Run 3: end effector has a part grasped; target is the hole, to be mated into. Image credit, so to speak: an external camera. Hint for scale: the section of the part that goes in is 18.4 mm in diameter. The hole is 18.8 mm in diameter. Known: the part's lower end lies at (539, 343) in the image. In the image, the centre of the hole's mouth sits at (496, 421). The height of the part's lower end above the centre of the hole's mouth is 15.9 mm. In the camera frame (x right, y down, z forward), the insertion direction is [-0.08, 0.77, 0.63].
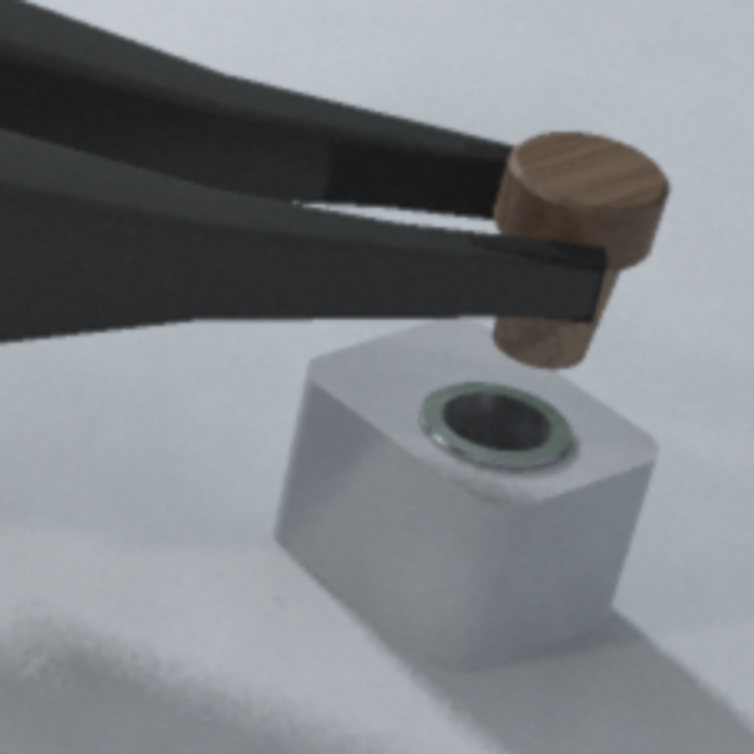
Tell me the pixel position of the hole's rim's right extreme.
(551, 434)
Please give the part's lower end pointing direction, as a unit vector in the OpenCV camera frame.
[-0.08, 0.75, 0.66]
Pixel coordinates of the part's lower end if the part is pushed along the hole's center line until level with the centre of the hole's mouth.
(517, 425)
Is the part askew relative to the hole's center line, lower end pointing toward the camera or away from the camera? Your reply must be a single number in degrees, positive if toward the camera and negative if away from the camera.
-2
